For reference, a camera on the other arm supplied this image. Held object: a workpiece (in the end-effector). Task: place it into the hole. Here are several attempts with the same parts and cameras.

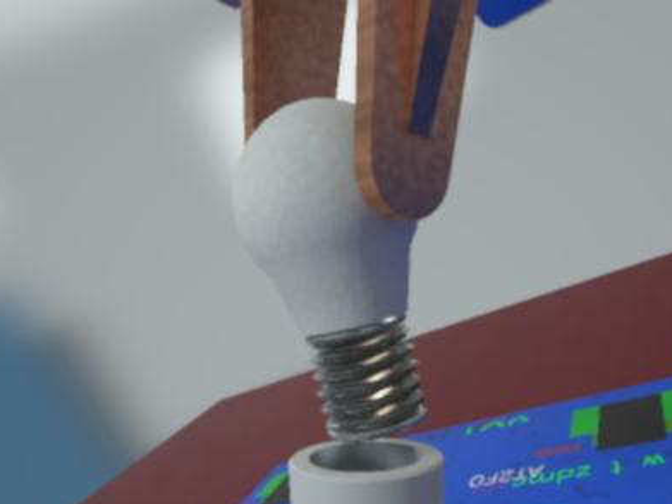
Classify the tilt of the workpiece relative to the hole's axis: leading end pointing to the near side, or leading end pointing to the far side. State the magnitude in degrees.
far side, 3°
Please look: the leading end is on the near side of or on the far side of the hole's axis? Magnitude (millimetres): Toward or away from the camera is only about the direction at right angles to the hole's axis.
far side, 0.9 mm
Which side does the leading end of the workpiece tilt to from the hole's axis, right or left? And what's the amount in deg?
right, 11°

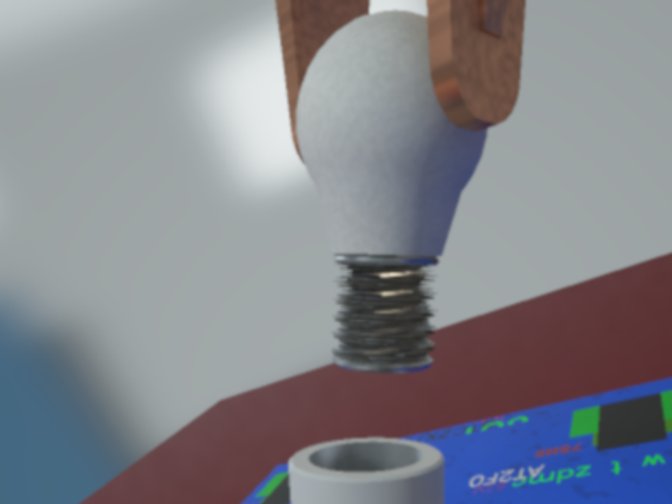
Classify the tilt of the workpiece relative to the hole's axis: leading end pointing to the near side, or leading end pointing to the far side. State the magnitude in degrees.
far side, 5°
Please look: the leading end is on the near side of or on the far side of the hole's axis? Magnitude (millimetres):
far side, 2.2 mm
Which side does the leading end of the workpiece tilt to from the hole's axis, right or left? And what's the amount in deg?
left, 4°
